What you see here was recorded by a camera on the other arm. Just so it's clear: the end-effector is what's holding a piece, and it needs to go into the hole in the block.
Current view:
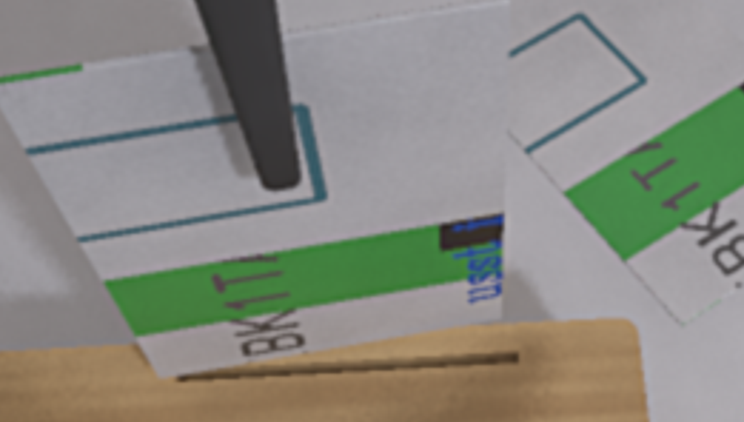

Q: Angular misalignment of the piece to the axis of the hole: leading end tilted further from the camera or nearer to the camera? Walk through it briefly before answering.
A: Leading end at (331, 346)
50 mm back along its center line: (293, 200)
If it were straight, that would be at (288, 159)
The difference has a component of 39.4 px nearer to the camera
At about 6.48 px/mm, that's 39.4 / 6.48 = 6.1 mm
Its top leans asin(6.1 / 50) = 7° that way, so its leading end points further from the camera
Answer: Further

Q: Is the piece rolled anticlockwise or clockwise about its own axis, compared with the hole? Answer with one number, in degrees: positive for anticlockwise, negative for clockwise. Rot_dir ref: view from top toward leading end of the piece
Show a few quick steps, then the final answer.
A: Across its leading end, its midline runs from (168, 374) to (491, 318)
Matched to the hole, that would run from (167, 354) to (494, 338)
So it's rolled about 8° anticlockwise
Answer: 8

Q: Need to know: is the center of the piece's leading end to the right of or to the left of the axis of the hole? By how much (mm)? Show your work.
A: Leading end at (331, 346), hole at (347, 366)
Gap along the axis ≈ 6.7 mm
Pushed straight in, it lands at (335, 366)
Its miss has a component of 10.8 px to the left
Scale that way ≈ 6.25 px/mm
Offset = 10.8 / 6.25 = 1.7 mm
Answer: 1.7 mm left

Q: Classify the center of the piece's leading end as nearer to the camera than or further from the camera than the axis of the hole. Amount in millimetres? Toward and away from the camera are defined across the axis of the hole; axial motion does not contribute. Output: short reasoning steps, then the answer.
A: Leading end at (331, 346), hole at (347, 366)
Gap along the axis ≈ 6.7 mm
Pushed straight in, it lands at (335, 366)
Its miss has a component of 2.9 px further from the camera
Scale that way ≈ 5.48 px/mm
Offset = 2.9 / 5.48 = 0.5 mm
Answer: 0.5 mm further
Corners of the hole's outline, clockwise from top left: (177, 370), (516, 351), (517, 363), (176, 381)
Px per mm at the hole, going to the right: 6.3
